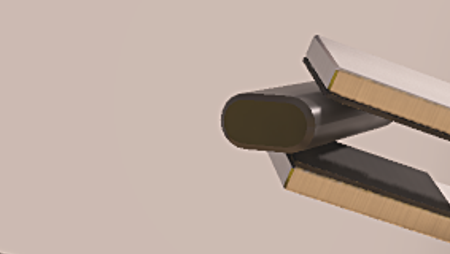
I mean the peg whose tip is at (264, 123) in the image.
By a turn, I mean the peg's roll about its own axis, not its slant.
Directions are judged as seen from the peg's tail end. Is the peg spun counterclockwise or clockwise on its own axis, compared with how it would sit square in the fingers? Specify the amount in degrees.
clockwise, 23°
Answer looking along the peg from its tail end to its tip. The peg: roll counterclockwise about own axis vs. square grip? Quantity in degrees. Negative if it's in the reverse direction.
-23
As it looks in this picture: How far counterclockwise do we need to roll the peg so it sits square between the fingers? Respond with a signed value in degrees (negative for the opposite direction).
-23
